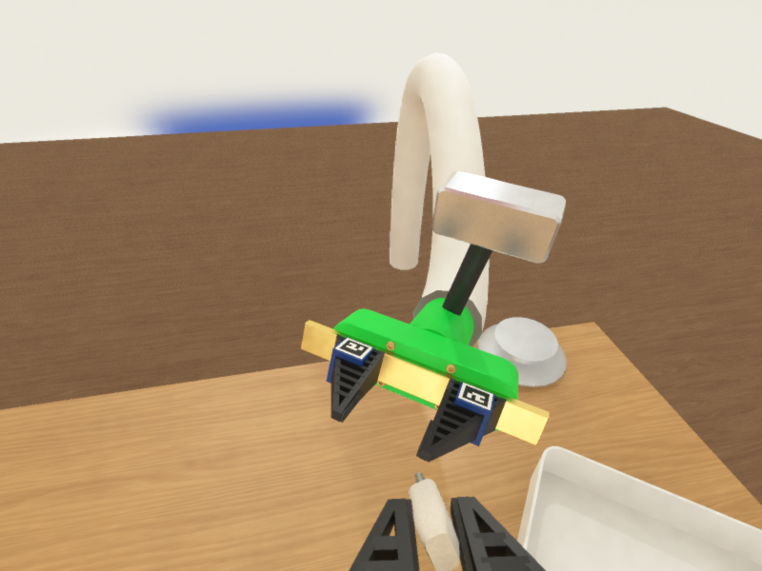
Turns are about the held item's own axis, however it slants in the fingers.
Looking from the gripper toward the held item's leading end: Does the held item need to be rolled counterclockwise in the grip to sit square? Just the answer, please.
No

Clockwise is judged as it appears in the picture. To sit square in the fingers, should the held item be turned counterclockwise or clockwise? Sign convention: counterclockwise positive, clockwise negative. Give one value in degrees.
-23.7

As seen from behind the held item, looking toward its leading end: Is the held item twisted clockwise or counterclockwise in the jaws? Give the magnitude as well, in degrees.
Counterclockwise, 23.7°

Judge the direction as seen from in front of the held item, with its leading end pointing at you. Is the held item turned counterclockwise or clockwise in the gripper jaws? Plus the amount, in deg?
Clockwise, 23.7°
